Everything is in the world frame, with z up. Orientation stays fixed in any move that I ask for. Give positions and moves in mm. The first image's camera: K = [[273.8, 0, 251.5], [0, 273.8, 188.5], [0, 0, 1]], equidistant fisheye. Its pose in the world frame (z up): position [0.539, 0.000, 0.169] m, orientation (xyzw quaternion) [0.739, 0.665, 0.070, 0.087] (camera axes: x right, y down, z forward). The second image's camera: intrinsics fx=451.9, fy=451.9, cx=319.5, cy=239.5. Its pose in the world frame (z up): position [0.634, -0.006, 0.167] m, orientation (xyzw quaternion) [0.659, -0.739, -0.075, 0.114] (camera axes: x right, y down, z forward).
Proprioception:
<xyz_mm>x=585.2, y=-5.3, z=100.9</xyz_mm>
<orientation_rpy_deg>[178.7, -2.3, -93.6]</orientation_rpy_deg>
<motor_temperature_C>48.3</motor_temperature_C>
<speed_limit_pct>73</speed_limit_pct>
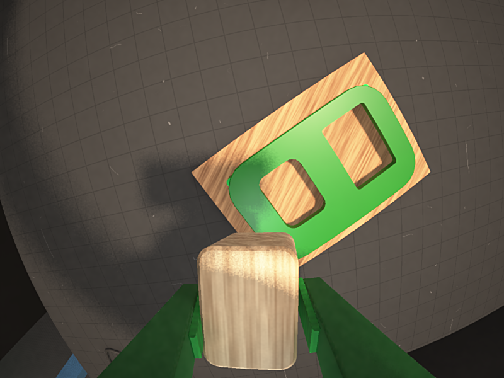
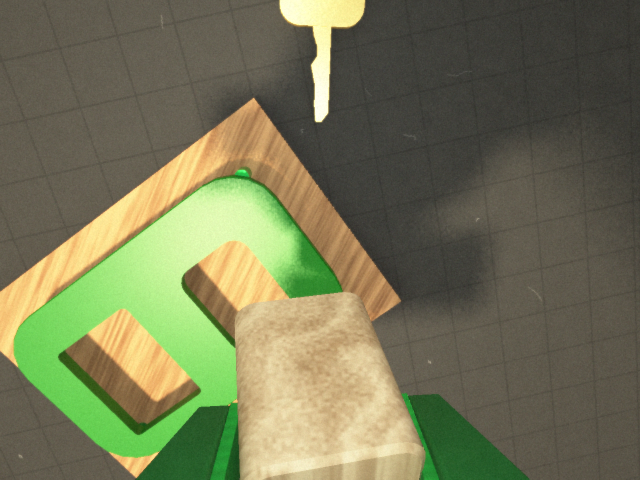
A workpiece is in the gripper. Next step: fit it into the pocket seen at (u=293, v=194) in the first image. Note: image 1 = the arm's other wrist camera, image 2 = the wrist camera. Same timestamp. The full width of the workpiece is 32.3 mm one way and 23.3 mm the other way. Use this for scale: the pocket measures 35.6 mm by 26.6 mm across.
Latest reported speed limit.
73%

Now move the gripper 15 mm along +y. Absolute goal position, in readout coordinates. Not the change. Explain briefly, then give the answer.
Now at x=585.2, y=-5.3, z=100.9
Move by x=0.0, y=15.0, z=0.0
x: 585.2 + 0.0 = 585.2
y: -5.3 + 15.0 = 9.7
z: 100.9 + 0.0 = 100.9
Answer: x=585.2, y=9.7, z=100.9
